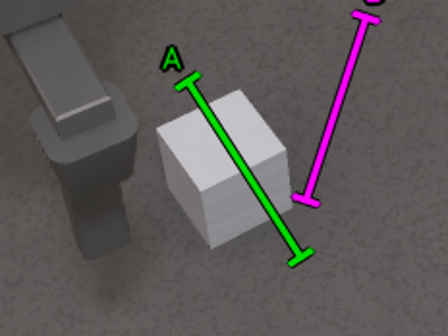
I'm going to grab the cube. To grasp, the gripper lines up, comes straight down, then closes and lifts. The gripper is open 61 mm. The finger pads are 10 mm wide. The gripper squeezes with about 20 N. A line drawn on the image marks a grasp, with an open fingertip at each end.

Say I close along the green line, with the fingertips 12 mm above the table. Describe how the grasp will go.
It's held firmly, and lifts cleanly.
